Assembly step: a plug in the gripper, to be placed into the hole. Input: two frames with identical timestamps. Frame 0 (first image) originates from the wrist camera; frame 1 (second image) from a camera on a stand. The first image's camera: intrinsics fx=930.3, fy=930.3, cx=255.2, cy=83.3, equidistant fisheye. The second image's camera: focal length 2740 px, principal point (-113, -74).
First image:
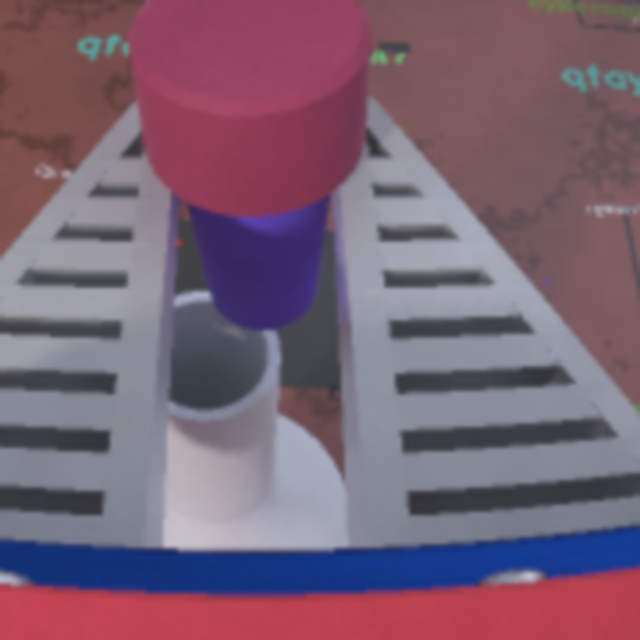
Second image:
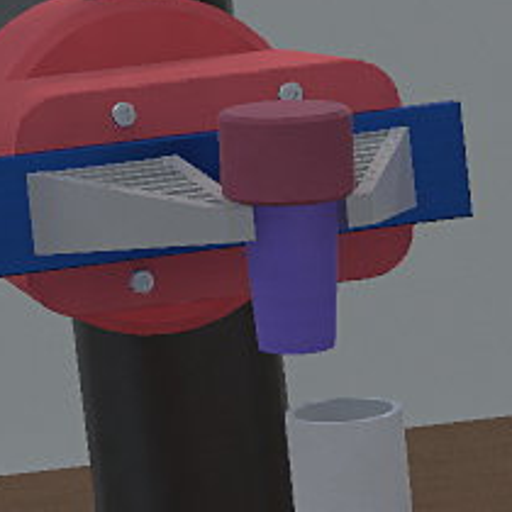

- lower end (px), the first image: (262, 286)
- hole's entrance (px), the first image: (204, 353)
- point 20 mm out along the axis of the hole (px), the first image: (197, 272)
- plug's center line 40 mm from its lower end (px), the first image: (250, 46)
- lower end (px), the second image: (297, 345)
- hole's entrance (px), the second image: (343, 410)
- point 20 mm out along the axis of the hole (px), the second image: (332, 300)
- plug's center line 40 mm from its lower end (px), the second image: (284, 124)
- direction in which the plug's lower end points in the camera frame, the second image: [0.06, 1.00, 0.07]
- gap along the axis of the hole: 13.3 mm
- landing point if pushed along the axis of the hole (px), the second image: (304, 419)
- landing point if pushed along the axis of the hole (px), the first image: (262, 338)
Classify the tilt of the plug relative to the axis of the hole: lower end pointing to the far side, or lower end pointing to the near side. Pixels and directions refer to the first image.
near side
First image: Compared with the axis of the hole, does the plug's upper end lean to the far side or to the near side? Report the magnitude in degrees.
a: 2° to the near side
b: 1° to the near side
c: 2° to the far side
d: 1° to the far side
c
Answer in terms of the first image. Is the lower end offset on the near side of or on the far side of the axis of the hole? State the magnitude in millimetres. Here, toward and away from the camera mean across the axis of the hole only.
far side, 2.1 mm
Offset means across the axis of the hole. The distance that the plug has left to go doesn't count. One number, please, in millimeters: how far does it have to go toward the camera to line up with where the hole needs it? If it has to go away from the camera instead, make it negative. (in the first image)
+2.1 mm
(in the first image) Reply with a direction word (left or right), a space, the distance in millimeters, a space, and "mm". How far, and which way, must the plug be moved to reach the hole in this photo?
left 8.1 mm
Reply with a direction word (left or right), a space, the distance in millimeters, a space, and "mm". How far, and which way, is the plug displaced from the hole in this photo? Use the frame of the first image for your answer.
right 8.1 mm
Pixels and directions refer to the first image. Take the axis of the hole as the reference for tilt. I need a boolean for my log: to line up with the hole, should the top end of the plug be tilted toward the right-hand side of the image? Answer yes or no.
yes
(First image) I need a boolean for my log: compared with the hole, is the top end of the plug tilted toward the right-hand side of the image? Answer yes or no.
no
